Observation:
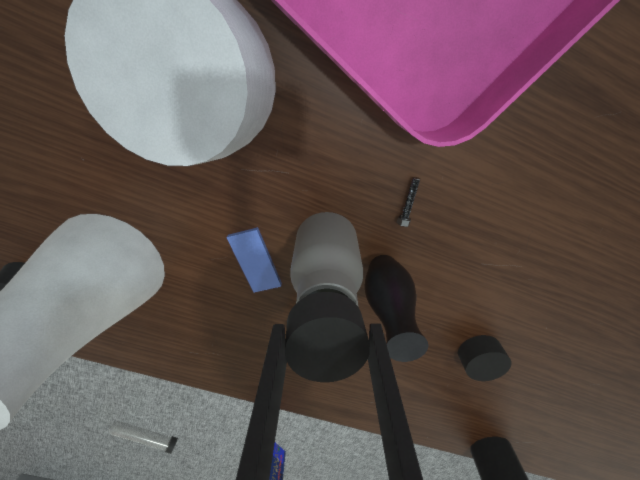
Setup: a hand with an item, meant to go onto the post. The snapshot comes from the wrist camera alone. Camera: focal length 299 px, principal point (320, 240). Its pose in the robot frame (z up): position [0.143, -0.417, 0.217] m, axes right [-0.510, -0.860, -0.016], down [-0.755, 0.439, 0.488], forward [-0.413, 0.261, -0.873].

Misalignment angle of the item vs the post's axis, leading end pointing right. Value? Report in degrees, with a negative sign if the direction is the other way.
-4
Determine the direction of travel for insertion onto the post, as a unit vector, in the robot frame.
[0.00, 0.00, -1.00]
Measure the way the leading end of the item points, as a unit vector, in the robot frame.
[-0.04, 0.10, -0.99]
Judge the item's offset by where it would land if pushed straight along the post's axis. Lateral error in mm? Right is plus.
-1.2 mm
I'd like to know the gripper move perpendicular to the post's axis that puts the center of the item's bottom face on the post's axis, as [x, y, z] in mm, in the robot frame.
[0.7, -1.8, 0.0]
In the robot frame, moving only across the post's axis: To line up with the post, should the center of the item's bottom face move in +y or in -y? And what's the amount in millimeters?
-y, 1.8 mm
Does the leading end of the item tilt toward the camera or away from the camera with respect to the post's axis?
Away
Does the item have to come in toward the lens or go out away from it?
in
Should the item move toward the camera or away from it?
toward
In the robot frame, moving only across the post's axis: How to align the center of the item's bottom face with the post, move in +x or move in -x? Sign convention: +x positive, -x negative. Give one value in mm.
0.7
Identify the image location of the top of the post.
(326, 309)
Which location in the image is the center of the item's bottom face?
(324, 323)
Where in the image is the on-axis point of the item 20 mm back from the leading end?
(327, 349)
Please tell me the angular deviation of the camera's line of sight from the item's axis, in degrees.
40 degrees
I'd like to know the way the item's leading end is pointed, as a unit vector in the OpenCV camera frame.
[-0.05, -0.41, 0.91]
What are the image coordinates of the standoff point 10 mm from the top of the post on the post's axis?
(327, 321)
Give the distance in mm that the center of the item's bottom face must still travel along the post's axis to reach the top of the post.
10.0 mm
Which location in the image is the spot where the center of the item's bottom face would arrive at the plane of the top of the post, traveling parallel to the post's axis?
(324, 311)
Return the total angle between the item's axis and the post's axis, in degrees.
6 degrees
